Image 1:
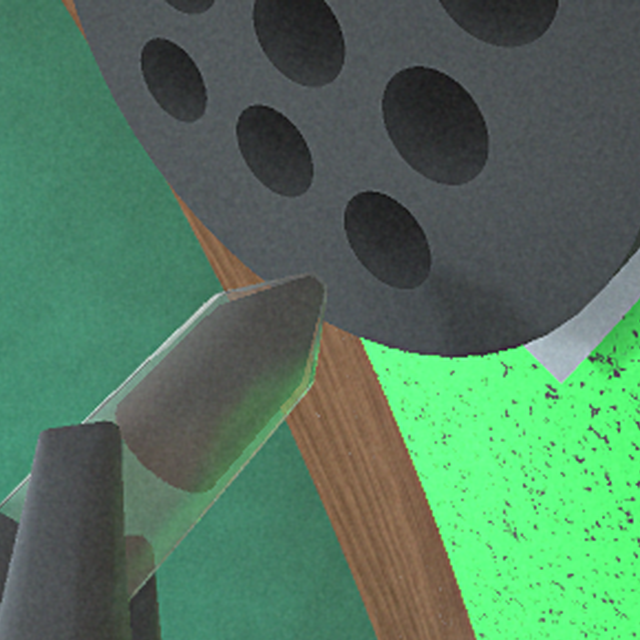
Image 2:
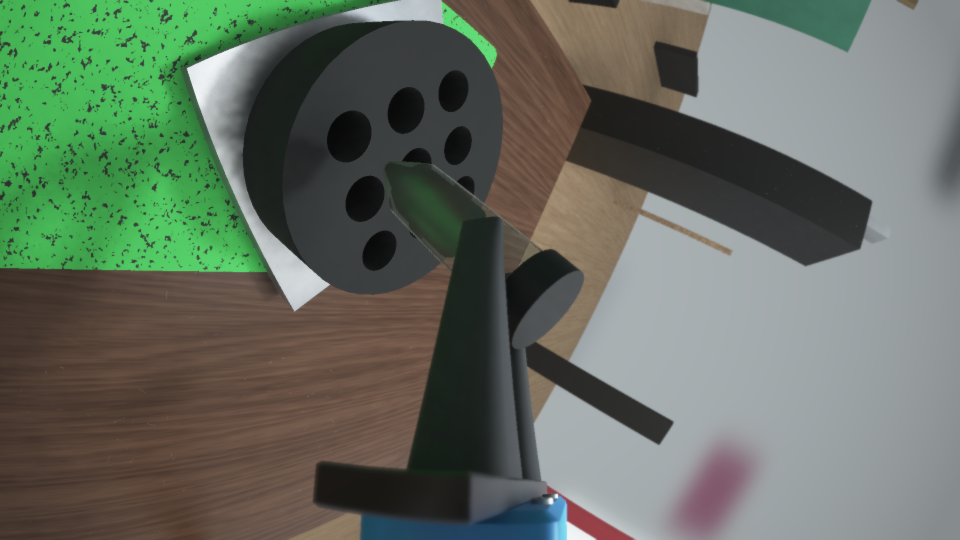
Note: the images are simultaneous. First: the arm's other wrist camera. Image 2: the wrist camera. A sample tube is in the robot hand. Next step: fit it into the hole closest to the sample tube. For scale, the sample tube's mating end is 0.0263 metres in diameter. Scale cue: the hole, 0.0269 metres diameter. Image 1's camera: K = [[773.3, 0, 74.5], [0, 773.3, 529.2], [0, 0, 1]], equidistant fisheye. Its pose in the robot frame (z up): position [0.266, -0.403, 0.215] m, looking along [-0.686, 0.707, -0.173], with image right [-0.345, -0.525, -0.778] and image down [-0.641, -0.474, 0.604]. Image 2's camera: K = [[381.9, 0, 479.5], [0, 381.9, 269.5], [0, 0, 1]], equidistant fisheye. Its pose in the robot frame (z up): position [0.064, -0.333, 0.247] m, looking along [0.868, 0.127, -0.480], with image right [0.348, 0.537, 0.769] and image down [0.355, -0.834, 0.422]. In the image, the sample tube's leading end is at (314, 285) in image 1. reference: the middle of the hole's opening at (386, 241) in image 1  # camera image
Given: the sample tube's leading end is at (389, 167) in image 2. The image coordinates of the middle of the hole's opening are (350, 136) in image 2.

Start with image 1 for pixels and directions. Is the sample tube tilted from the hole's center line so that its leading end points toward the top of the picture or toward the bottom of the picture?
Up

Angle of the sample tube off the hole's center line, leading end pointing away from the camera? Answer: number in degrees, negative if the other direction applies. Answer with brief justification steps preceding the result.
If it were straight, the sample tube would be seen about 55° from end-on
It's seen about 45° from end-on
Its tail end leans 55 - 45 = 10° nearer to the camera, so its leading end points further from the camera
Final answer: 10

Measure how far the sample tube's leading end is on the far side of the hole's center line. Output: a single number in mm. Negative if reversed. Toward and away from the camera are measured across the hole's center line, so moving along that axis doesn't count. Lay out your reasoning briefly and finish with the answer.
Image 1: leading end at (314, 285), hole at (386, 241)
Image 2: leading end at (389, 167), hole at (350, 136)
Let g be the gap along the axis, d the offset away from image 1's camera, and s the offset downward in image 1
s ≈ -1.4 mm
In image 1 it looks 18.4 mm out along the axis: 0.75 g + 0.66 d = 18.4
In image 2 it looks 7.4 mm across the axis (down is positive): -0.95 d + 0.31 s = 7.4
Solving: g = 31.8 mm, d = -8.2 mm
Final answer: -8.2
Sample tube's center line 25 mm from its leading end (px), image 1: (253, 351)
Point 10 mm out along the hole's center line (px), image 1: (361, 259)
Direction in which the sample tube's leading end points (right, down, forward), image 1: [0.65, -0.69, 0.33]
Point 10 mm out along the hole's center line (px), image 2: (361, 140)
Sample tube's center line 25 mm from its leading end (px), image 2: (418, 193)
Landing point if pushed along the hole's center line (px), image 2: (350, 152)
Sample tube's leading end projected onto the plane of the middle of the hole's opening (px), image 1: (400, 223)

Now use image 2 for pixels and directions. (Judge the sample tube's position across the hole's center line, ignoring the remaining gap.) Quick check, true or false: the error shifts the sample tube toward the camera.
False

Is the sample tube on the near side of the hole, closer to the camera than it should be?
No
